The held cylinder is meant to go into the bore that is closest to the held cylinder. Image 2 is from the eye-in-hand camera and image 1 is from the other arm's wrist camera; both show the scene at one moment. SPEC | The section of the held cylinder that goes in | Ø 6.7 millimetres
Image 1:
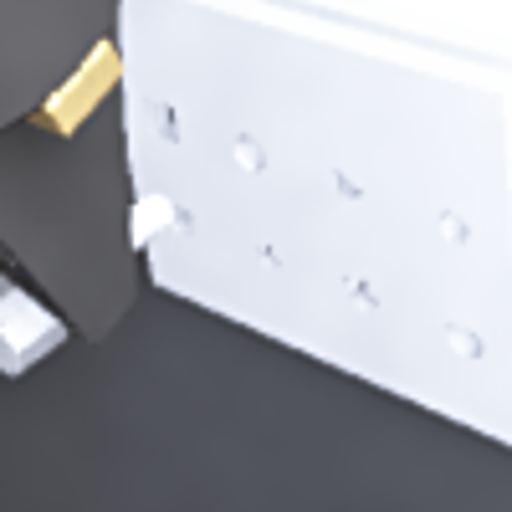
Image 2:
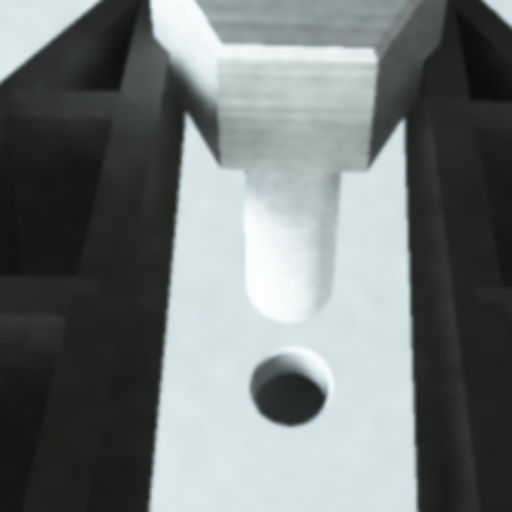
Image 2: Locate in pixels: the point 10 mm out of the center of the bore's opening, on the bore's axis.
[292, 343]
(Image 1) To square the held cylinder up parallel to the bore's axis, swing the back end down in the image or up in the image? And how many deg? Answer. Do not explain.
up, 1°
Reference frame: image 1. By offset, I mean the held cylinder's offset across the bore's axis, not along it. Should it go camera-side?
No.
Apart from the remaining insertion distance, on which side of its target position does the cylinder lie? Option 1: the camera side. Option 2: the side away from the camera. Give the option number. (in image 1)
1
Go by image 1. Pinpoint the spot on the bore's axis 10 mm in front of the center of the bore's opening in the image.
[213, 177]
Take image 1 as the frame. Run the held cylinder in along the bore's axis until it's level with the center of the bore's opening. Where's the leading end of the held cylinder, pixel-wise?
[250, 150]
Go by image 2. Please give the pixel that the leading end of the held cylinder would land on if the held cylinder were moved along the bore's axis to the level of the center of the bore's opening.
[287, 394]
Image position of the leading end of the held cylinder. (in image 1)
[160, 210]
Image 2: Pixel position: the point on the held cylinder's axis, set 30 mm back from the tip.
[296, 65]
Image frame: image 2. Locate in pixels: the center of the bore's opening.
[291, 386]
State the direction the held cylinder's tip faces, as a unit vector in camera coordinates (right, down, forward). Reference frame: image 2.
[-0.05, 0.60, 0.80]
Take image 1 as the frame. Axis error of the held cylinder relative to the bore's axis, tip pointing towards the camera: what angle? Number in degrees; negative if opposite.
1
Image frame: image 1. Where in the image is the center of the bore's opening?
[249, 153]
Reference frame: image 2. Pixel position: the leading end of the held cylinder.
[290, 281]
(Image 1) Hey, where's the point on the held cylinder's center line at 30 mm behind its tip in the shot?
[37, 296]
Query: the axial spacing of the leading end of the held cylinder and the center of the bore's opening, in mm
24.0 mm
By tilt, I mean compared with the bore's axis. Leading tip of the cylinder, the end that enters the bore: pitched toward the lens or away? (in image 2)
Toward the lens
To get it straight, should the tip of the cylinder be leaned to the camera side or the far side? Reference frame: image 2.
Lean it 2° to the far side.
